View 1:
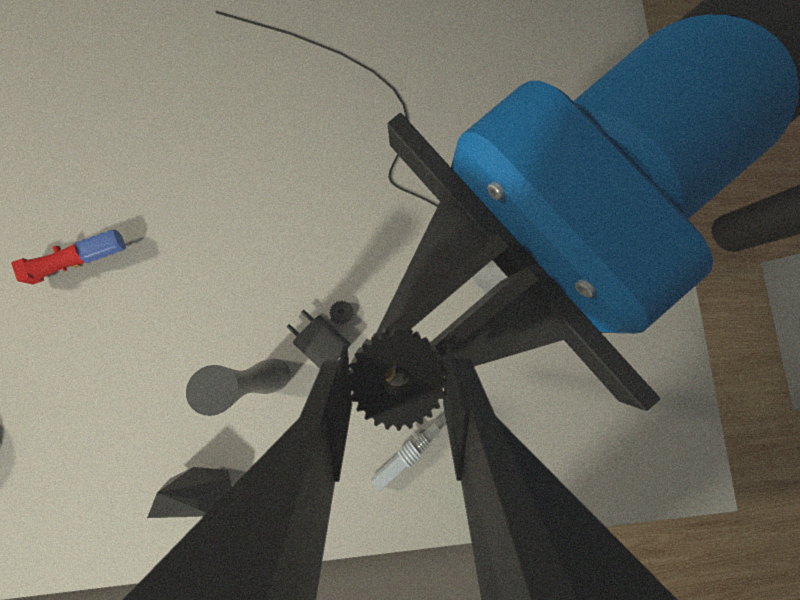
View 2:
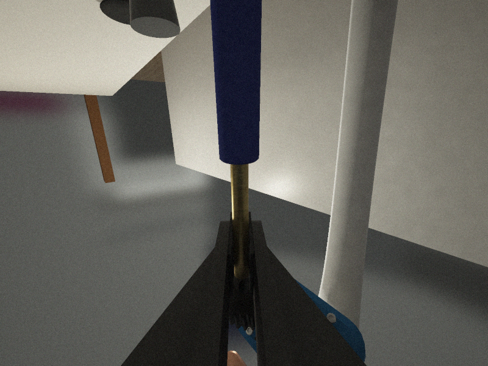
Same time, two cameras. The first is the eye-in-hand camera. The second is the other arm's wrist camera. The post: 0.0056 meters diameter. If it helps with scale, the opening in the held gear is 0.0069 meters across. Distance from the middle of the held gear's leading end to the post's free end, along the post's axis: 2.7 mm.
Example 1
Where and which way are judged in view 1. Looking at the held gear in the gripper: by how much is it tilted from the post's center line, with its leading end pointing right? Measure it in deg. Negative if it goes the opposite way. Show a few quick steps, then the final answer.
Leading end at (397, 372)
10 mm back along its center line: (397, 383)
If it were straight, that would be at (397, 377)
The difference has a component of 0.2 px left
At about 4.4 px/mm, that's 0.2 / 4.4 = 0.0 mm
Its back end leans asin(0.0 / 10) = 0° that way
So: 0

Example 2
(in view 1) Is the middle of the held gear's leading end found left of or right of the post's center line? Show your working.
Leading end at (397, 372), post at (384, 371)
Gap along the axis ≈ 2.7 mm
Pushed straight on, it lands at (397, 371)
Its miss has a component of 12.5 px right
Scale that way ≈ 3.77 px/mm
Offset = 12.5 / 3.77 = 3.3 mm
So: right

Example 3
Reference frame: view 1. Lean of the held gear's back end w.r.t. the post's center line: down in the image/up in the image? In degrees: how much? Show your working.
Leading end at (397, 372)
10 mm back along its center line: (397, 383)
If it were straight, that would be at (397, 377)
The difference has a component of 6.1 px down in the image
At about 4.49 px/mm, that's 6.1 / 4.49 = 1.4 mm
Its back end leans asin(1.4 / 10) = 8° that way, so its leading end points up in the image
So: 8° down

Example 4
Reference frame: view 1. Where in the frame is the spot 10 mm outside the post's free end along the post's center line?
(383, 376)

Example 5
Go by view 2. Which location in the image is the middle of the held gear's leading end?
(247, 285)

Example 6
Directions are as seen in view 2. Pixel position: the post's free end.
(241, 275)

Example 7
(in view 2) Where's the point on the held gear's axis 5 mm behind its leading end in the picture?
(248, 293)

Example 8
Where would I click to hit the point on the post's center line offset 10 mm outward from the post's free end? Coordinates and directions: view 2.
(242, 293)

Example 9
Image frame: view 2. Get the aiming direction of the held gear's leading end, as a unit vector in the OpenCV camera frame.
[-0.11, -0.88, -0.46]

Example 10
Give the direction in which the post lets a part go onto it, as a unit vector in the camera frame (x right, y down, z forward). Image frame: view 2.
[-0.01, -0.92, -0.38]

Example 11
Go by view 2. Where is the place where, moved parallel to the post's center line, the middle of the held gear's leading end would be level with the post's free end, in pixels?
(247, 280)
